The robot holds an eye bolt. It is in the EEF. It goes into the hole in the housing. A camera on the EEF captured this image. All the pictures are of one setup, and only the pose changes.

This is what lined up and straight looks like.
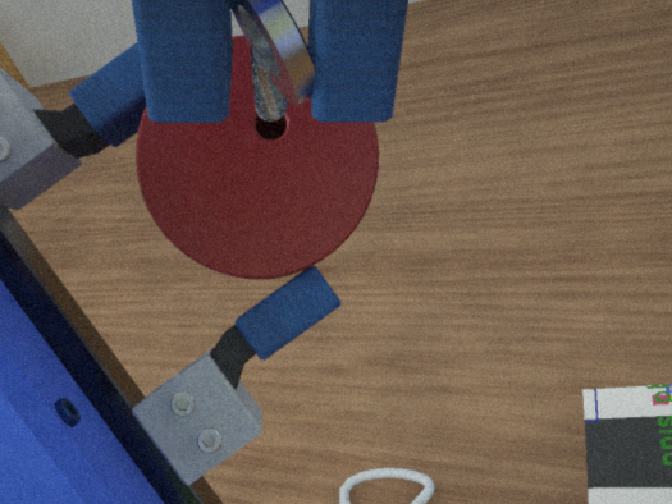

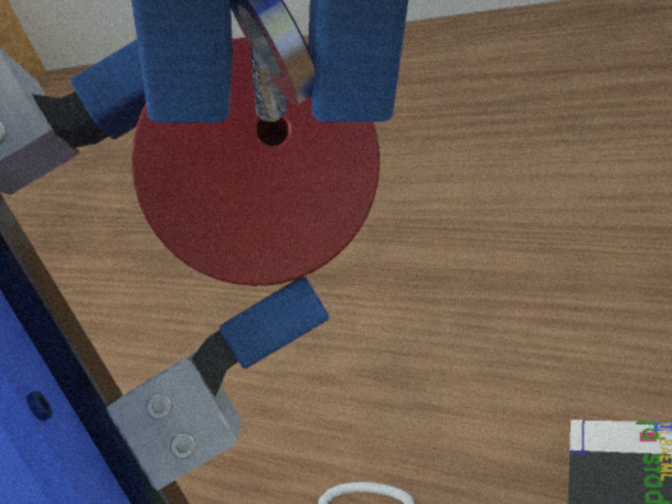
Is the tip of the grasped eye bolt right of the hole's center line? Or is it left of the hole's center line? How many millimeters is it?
0 mm

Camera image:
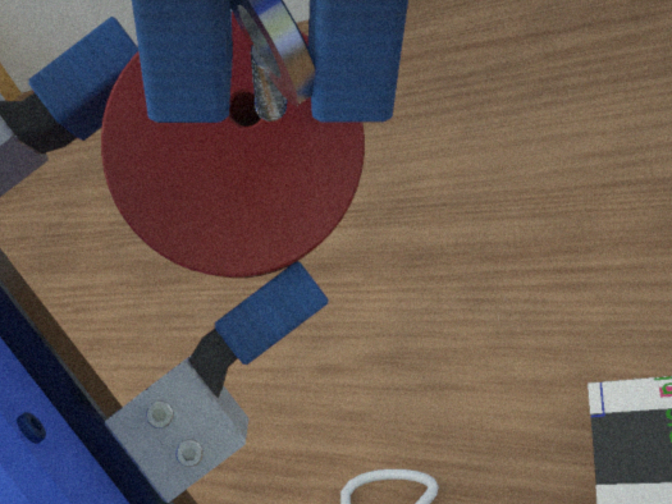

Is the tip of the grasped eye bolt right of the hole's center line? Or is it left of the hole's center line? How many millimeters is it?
Right, 4 mm

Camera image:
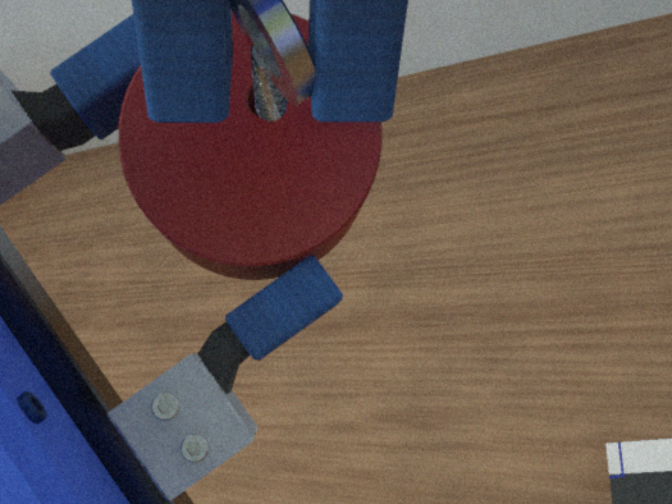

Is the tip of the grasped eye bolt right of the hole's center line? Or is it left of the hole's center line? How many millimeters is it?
Right, 1 mm
